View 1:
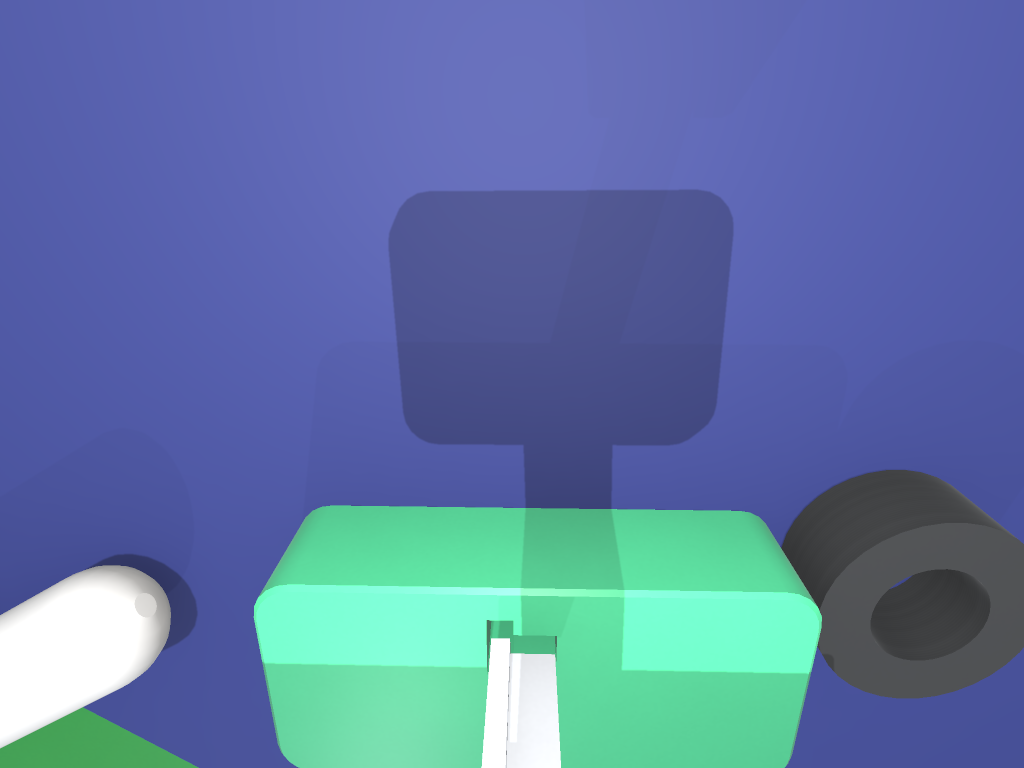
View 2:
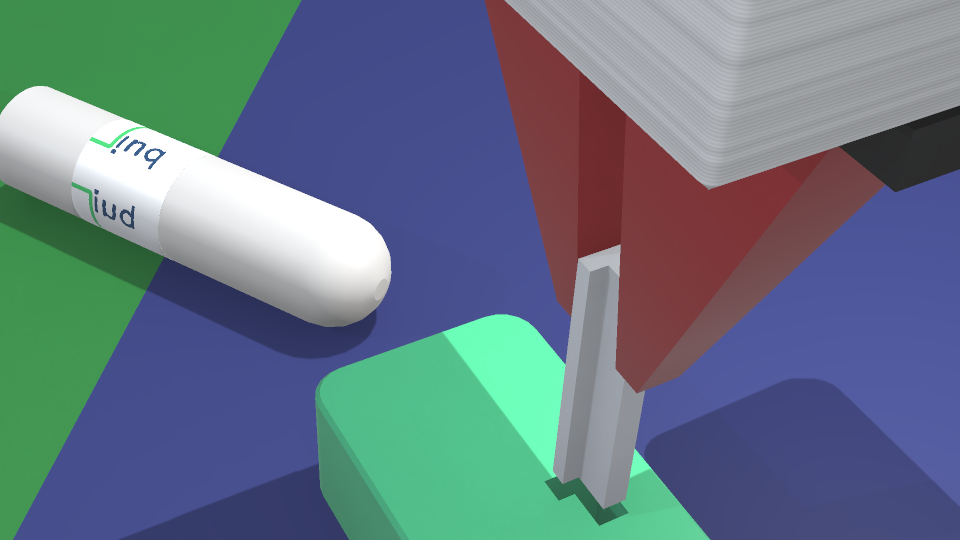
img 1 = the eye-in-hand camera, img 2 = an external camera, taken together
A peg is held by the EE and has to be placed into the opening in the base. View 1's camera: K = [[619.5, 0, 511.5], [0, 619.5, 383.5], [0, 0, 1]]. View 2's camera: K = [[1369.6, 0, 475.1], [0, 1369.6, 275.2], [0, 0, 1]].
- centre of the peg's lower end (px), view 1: [523, 663]
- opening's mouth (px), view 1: [521, 648]
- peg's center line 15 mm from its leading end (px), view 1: [522, 757]
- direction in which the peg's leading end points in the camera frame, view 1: [0.02, -0.36, 0.93]
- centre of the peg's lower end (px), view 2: [596, 481]
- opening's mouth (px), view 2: [594, 493]
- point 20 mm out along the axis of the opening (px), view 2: [608, 399]
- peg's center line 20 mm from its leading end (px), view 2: [611, 385]
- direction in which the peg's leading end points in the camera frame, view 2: [-0.04, 0.75, 0.66]
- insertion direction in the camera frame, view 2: [-0.04, 0.75, 0.66]
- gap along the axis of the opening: 2.9 mm
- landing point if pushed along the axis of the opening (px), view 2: [594, 494]
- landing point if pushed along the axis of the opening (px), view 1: [523, 648]
